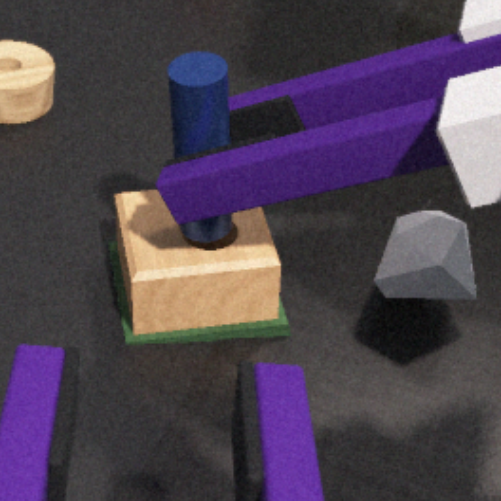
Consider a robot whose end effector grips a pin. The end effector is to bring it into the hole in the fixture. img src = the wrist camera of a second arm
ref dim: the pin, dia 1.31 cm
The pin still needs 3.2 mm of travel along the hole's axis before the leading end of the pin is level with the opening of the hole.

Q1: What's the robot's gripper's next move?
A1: Tilt the pin's rear end 3° right and 2° away from the camera, pivoting on its tip. Shift the pin 1.0 mm right and 0.6 mm away from the camera. Then slide it straight in.
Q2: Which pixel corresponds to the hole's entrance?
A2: (209, 231)
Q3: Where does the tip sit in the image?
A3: (205, 223)
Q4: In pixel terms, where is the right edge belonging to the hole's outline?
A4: (238, 232)
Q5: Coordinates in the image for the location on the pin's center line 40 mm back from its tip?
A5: (198, 89)
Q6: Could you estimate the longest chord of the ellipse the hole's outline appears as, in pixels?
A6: 57 px
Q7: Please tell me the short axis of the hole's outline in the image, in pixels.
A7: 36 px
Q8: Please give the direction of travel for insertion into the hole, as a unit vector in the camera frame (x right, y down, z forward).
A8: [0.04, 0.76, 0.64]
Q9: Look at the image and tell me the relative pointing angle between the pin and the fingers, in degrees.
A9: 65°
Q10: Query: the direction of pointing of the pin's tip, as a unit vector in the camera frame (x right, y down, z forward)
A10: [0.09, 0.74, 0.67]
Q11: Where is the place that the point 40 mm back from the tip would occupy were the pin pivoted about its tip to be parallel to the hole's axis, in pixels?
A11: (207, 84)
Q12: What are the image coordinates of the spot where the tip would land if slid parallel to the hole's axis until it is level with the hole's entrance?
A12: (205, 233)
